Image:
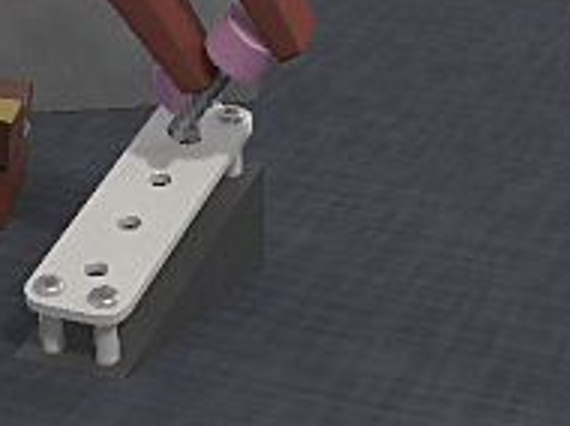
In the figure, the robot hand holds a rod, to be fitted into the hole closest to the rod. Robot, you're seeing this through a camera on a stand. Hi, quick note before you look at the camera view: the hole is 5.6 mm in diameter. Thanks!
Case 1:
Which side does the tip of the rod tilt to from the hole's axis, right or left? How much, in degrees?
left, 31°
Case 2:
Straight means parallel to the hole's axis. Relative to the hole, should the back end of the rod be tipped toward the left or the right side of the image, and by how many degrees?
Toward the left side, 31 degrees
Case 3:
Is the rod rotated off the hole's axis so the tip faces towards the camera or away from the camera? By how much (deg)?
away, 12°
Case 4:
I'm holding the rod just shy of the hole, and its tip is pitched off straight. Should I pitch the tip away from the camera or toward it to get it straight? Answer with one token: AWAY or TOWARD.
TOWARD
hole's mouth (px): (159, 179)
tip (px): (174, 135)
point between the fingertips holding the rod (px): (251, 65)
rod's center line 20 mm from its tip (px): (218, 77)
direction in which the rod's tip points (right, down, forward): [-0.51, 0.60, 0.62]
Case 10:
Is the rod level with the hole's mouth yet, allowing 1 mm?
no
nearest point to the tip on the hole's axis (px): (158, 133)
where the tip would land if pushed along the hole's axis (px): (175, 181)
